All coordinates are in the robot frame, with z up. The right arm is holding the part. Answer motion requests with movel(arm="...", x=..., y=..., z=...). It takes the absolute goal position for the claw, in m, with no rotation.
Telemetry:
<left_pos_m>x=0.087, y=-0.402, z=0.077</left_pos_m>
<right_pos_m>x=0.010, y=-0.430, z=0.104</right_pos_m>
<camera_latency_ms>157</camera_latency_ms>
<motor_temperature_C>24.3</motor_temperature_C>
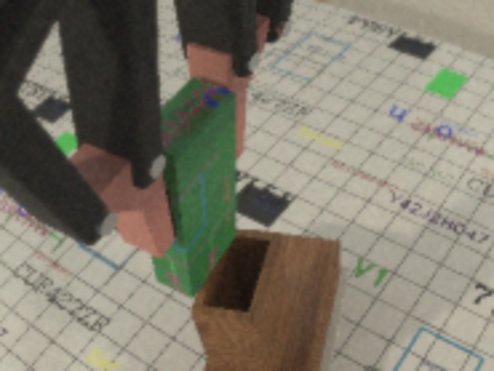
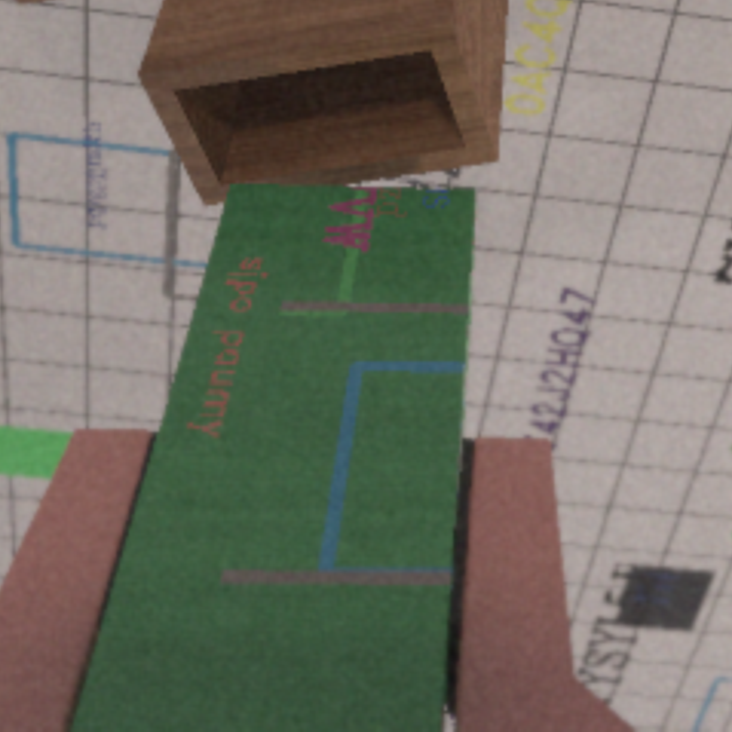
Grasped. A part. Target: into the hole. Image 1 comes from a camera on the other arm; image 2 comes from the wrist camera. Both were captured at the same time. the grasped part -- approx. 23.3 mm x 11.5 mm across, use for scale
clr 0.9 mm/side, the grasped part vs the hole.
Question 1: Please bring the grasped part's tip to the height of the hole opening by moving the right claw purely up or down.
movel(arm="right", x=0.010, y=-0.430, z=0.100)
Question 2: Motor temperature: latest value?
24.3 C
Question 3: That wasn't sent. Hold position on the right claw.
movel(arm="right", x=0.010, y=-0.430, z=0.104)
